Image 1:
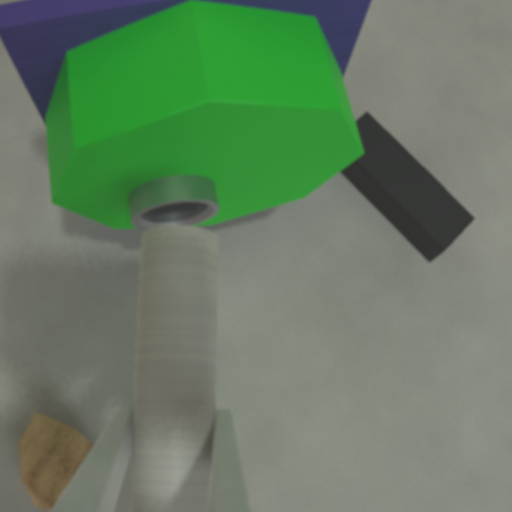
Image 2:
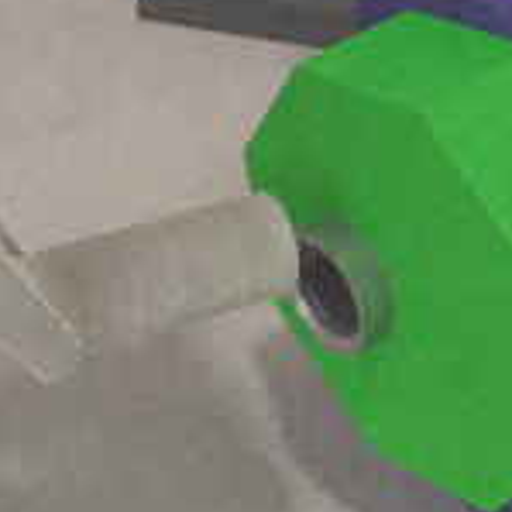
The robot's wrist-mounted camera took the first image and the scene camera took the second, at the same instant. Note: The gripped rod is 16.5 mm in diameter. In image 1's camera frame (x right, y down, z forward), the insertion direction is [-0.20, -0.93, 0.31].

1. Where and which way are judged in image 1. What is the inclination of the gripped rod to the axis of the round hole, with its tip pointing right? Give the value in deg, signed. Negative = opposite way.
+11
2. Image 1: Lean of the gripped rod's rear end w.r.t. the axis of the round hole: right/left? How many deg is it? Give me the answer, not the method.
Left, 11 deg
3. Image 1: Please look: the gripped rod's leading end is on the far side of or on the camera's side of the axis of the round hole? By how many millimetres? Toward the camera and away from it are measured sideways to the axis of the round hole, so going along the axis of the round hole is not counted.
Camera's side, 19 mm
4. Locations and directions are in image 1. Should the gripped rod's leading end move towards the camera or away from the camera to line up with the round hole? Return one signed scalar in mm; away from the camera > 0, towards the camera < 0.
+19
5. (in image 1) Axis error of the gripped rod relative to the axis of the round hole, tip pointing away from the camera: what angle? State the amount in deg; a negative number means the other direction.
+3
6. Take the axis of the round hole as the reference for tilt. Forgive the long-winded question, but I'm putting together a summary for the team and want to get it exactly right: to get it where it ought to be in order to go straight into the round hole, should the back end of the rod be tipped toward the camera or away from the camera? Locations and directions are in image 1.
Away
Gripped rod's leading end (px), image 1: (180, 238)
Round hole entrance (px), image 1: (175, 216)
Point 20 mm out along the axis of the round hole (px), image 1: (188, 294)
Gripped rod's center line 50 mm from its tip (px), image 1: (173, 477)
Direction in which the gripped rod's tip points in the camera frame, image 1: [0.00, -0.92, 0.39]
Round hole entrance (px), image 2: (320, 294)
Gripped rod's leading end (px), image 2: (273, 243)
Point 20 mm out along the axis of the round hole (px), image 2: (222, 348)
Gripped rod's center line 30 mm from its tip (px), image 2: (95, 292)
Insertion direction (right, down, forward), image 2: [0.79, -0.37, 0.50]
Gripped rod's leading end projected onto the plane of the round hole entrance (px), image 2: (330, 213)
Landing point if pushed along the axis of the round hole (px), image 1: (172, 189)
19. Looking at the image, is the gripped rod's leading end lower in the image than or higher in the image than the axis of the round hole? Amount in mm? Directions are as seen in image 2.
Higher, 11 mm
